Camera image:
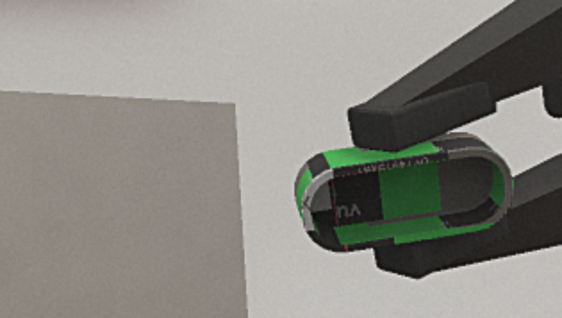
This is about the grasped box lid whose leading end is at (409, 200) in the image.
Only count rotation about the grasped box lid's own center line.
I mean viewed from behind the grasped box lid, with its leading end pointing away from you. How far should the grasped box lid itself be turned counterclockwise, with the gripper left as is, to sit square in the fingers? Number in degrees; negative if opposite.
-4.0

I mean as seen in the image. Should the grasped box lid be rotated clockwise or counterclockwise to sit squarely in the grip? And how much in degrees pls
4.0° counterclockwise

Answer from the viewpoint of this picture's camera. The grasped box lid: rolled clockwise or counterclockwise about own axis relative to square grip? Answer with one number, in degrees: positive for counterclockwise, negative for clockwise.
-4.0
